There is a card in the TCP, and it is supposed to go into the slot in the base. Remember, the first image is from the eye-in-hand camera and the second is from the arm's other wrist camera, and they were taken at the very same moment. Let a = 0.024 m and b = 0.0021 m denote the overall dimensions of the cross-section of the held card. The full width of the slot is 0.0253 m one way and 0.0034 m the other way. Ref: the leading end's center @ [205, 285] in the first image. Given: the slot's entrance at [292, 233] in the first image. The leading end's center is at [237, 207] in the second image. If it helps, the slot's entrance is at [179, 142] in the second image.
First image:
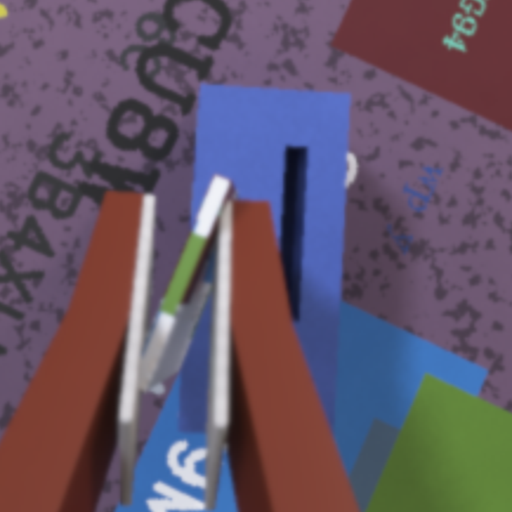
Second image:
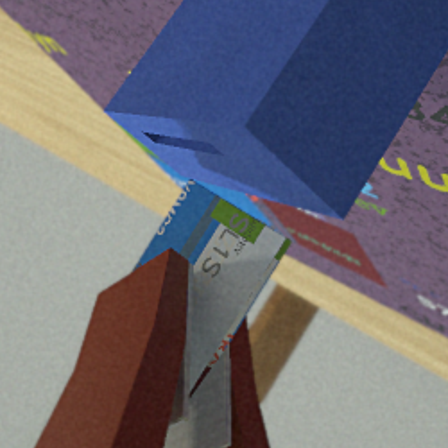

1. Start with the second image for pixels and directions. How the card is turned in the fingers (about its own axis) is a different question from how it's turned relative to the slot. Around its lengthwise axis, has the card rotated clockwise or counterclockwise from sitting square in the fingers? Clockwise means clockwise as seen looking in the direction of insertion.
Clockwise
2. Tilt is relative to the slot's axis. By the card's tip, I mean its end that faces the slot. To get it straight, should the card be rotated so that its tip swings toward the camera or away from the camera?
Away from the camera
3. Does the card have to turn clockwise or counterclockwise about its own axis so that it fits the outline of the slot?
Counterclockwise
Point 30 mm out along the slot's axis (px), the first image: [321, 251]
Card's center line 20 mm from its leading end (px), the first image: [191, 282]
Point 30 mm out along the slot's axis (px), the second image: [77, 290]
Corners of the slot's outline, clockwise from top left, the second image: [141, 131], [210, 143], [224, 156], [154, 142]
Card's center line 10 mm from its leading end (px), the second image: [206, 257]
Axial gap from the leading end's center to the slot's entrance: 3.8 mm
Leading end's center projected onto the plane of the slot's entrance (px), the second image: [249, 189]
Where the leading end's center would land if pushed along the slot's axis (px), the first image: [205, 281]
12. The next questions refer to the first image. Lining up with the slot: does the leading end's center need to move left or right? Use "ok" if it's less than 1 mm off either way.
Right
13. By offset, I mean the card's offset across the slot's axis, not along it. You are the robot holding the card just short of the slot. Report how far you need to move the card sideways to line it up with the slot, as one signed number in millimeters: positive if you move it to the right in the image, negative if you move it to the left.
+12.7 mm
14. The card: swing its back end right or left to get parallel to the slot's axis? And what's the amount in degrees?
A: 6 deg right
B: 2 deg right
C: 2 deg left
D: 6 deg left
A
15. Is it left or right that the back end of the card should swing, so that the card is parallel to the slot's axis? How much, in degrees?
6 deg right
